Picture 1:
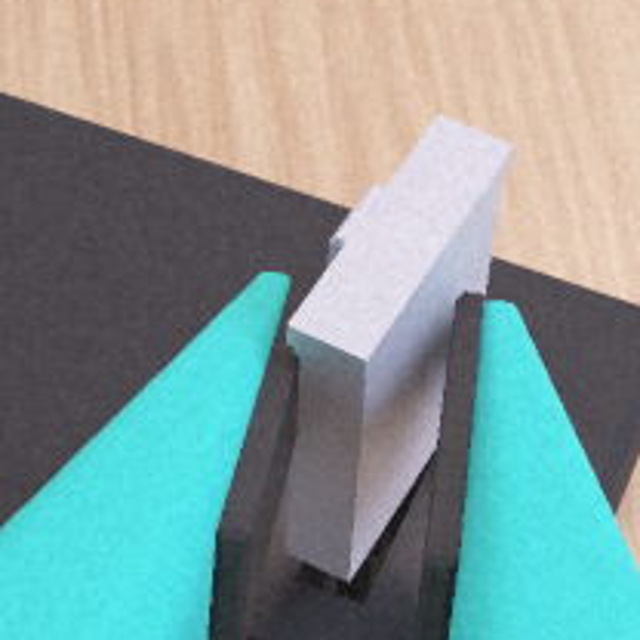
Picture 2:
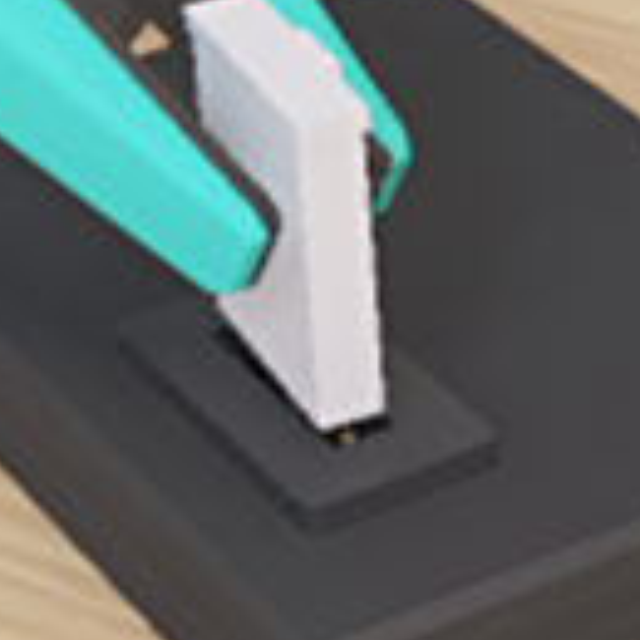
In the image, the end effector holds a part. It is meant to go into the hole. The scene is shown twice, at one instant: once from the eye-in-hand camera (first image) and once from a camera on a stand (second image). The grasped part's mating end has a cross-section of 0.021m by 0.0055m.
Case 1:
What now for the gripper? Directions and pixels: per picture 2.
Turn the part 7° anticlockwise, as seen from its upper end. Then slide it straight in.
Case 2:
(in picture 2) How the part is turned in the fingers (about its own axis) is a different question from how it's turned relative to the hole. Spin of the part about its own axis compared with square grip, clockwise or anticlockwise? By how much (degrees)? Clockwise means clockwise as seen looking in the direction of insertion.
Clockwise, 21°
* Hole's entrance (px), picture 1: [378, 488]
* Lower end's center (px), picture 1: [380, 472]
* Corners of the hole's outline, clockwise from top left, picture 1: [392, 379], [458, 402], [364, 604], [294, 579]
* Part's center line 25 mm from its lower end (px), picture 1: [401, 267]
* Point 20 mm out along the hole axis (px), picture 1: [394, 330]
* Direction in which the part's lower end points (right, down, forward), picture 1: [-0.06, 0.57, 0.82]
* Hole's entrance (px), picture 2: [299, 378]
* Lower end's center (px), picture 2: [299, 359]
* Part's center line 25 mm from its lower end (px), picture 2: [277, 96]
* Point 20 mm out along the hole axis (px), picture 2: [282, 170]
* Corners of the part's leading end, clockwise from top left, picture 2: [219, 308], [278, 291], [382, 412], [320, 431]
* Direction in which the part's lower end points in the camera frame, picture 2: [0.11, 0.89, 0.44]
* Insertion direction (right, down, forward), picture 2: [0.11, 0.89, 0.44]
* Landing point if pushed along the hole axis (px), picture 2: [300, 378]
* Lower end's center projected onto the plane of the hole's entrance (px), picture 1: [379, 486]
